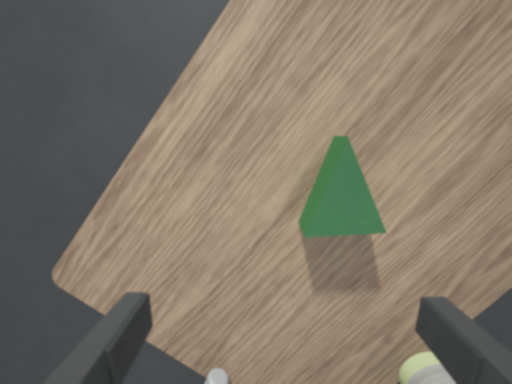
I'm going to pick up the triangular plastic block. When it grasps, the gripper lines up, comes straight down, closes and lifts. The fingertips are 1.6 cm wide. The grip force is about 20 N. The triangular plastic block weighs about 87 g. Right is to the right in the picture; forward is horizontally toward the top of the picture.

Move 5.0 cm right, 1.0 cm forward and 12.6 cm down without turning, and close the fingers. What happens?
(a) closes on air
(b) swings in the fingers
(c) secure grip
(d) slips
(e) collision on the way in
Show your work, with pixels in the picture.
Open fingertips: [267, 200] and [388, 201]
Their height above the table: 1.7 cm
Way in: clear.
The fingers overlap it by 1.9 cm from their tips.
Width at the pads: 5.2 cm
Once gripped, the pads press on it about 25° from head-on.
Weight: about 87 g
Center of mass: [339, 198], 0.3 cm horizontally from the middle of where it's gripped
The pads can hold that.
Answer: c
